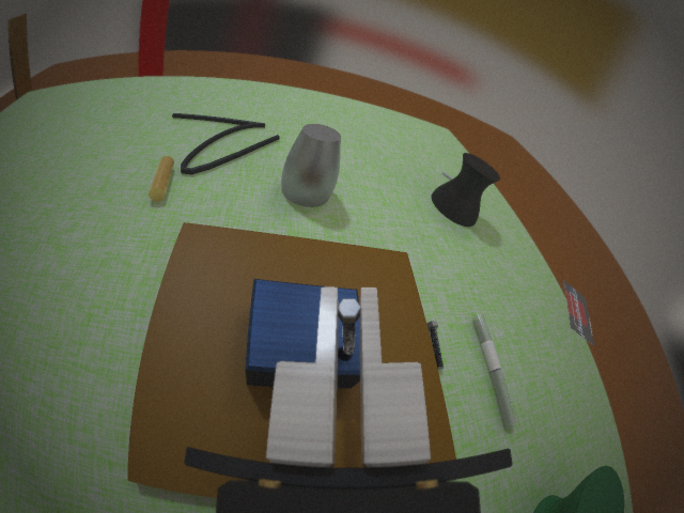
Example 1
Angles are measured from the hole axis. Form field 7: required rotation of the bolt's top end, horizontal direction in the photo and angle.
Right, 17°

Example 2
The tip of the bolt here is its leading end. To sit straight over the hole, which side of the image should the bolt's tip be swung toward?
Left

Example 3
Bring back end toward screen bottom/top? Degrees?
Toward screen bottom, 2°
